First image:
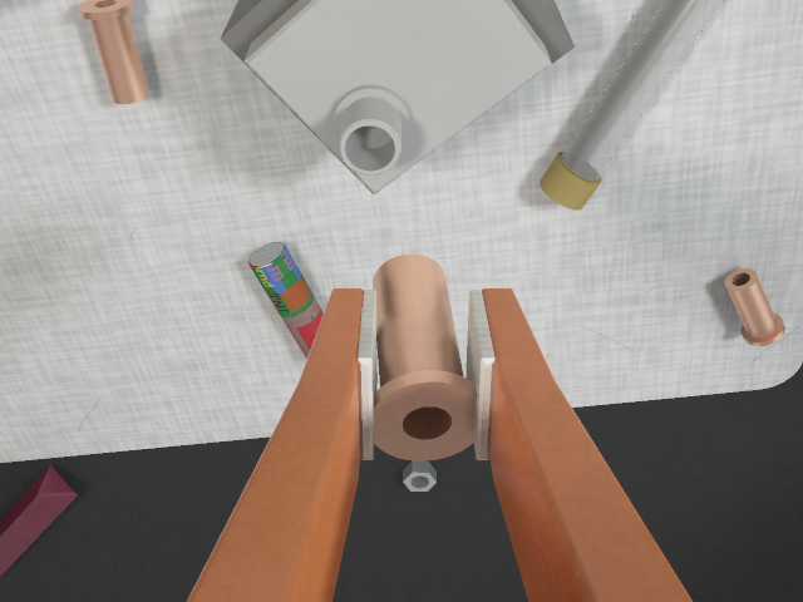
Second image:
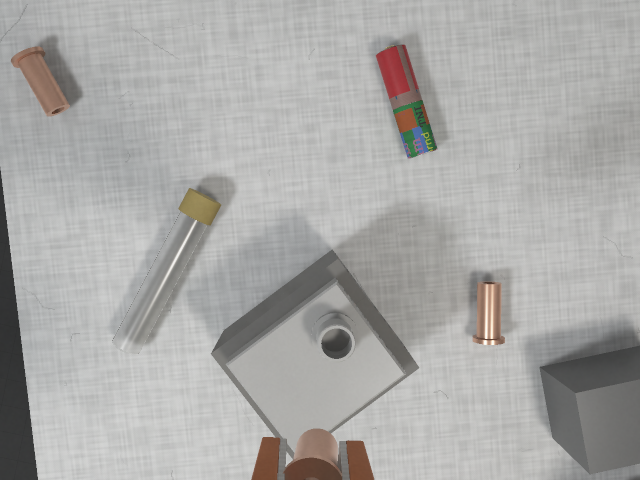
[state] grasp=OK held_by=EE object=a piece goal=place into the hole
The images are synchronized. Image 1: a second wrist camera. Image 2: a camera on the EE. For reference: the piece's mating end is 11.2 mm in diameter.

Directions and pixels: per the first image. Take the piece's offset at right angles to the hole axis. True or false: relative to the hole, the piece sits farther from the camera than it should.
False
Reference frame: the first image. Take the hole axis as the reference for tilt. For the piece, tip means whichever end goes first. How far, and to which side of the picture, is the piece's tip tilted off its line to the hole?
4° to the left
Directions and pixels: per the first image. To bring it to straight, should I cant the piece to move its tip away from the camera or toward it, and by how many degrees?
Tip away from the camera, 3°
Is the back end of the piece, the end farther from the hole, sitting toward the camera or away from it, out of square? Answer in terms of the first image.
Away from it
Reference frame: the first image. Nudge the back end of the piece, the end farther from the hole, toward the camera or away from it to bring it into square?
Toward the camera
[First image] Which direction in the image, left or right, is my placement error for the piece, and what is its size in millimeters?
Right, 7.8 mm
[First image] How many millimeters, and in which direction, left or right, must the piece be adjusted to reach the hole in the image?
7.8 mm, left
